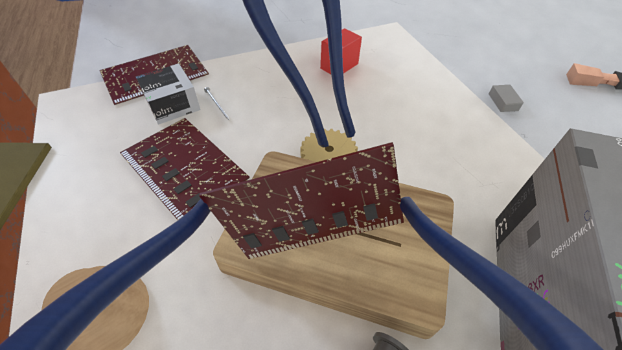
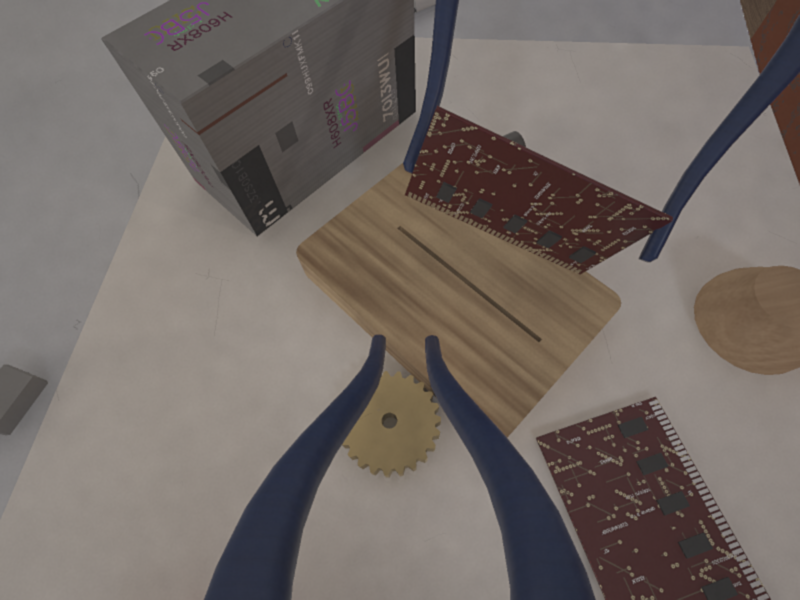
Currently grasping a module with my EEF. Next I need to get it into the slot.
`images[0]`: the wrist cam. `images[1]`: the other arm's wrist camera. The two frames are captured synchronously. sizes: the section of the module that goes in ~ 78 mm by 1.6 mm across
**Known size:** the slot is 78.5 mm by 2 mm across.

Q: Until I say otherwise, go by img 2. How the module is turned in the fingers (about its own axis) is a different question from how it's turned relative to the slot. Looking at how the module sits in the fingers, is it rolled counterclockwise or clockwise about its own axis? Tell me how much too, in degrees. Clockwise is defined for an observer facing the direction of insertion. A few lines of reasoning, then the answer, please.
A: Across its lower end, its midline runs from (409, 195) to (576, 271)
Square in the fingers, that would run from (413, 187) to (573, 279)
So it's rolled about 6° counterclockwise
Answer: 6° counterclockwise

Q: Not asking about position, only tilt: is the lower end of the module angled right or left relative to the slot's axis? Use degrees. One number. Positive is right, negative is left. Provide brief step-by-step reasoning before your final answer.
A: Lower end at (494, 234)
50 mm back along its center line: (555, 166)
If it were straight, that would be at (517, 137)
The difference has a component of 43.0 px right
At about 3.41 px/mm, that's 43.0 / 3.41 = 12.6 mm
Its upper end leans asin(12.6 / 50) = 15° that way, so its lower end points left
Answer: -15

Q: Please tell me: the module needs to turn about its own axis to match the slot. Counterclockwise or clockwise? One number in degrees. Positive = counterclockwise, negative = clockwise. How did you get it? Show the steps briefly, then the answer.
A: Across its lower end, its midline runs from (409, 195) to (576, 271)
Matched to the slot, that would run from (429, 168) to (559, 301)
So it's rolled about 24° counterclockwise
Answer: -24

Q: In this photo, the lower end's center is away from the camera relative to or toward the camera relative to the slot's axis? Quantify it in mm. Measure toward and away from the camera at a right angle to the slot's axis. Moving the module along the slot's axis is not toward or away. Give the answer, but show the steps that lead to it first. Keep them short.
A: Img 2: lower end at (494, 234), slot at (464, 280)
Img 1: lower end at (324, 240), slot at (329, 225)
Let g be the gap along the axis, d the offset away from img 2's camera, and s the offset to the right in img 2
s ≈ 7.8 mm
In img 2 it looks 20.0 mm out along the axis: 0.5 g + 0.87 d - 0.04 s = 20.0
In img 1 it looks -7.7 mm out along the axis: 0.51 g - 0.8 d - 0.3 s = -7.7
Solving: g = 13.7 mm, d = 15.5 mm
Answer: 15.5 mm away

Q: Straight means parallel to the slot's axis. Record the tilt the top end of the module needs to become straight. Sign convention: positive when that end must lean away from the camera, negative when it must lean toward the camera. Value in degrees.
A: 8°

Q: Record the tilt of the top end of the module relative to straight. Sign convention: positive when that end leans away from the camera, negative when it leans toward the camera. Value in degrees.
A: -8°
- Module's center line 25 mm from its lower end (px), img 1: (310, 210)
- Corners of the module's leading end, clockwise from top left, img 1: (252, 256), (399, 221), (400, 223), (252, 258)
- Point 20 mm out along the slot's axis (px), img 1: (332, 204)
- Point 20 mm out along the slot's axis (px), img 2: (469, 254)
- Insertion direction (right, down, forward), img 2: [0.03, 0.43, 0.90]
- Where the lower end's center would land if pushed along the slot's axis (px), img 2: (489, 253)
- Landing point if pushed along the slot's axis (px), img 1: (322, 253)

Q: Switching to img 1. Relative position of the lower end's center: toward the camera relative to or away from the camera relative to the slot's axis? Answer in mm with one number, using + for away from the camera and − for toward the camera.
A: -17.2
